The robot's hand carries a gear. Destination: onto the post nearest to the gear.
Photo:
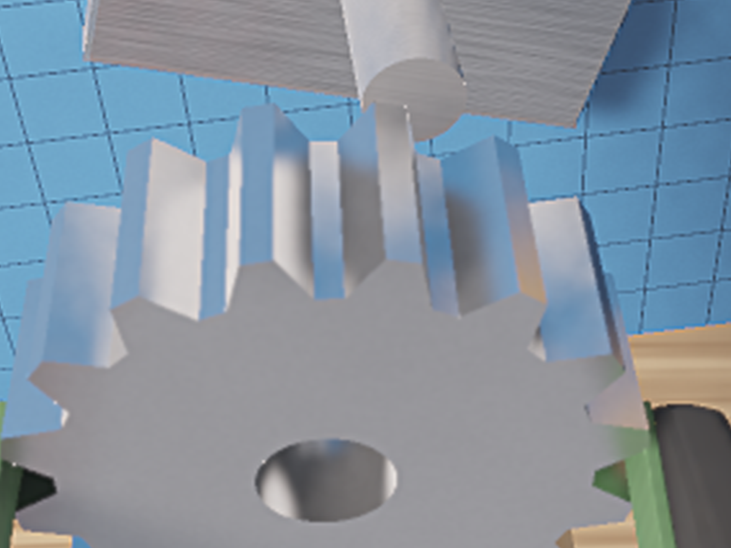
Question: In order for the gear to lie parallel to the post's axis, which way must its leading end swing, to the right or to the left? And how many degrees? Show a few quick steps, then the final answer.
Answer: Leading end at (321, 325)
10 mm back along its center line: (323, 409)
If it were straight, that would be at (331, 407)
The difference has a component of 8.3 px to the left
At about 11.19 px/mm, that's 8.3 / 11.19 = 0.7 mm
Its tail end leans asin(0.7 / 10) = 4° that way, so its leading end points to the right
Final answer: Left, 4 degrees

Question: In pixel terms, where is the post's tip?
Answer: (414, 101)

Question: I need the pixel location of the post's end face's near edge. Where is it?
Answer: (408, 59)

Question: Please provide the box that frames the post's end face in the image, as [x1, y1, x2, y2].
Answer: [361, 58, 467, 143]

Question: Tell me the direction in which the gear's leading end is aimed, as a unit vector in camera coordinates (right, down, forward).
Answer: [-0.03, -0.70, 0.72]

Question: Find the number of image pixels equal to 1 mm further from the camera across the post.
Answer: 7.1

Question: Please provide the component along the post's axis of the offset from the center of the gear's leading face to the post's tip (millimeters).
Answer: 31.1 mm

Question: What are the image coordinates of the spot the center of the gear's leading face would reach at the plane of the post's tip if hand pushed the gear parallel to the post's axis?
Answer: (294, 120)
